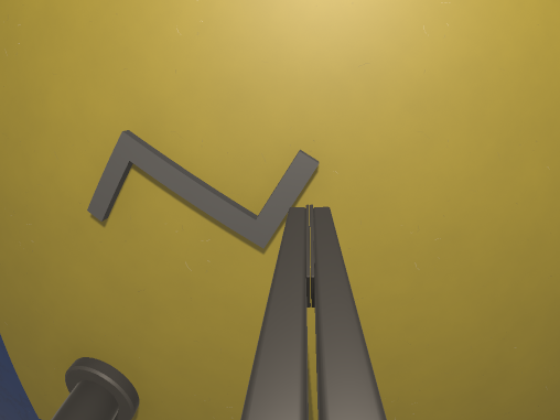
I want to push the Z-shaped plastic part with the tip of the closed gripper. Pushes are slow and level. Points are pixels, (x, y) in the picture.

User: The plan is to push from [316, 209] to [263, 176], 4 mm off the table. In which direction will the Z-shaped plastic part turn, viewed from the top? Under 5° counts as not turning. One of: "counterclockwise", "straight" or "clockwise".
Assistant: counterclockwise
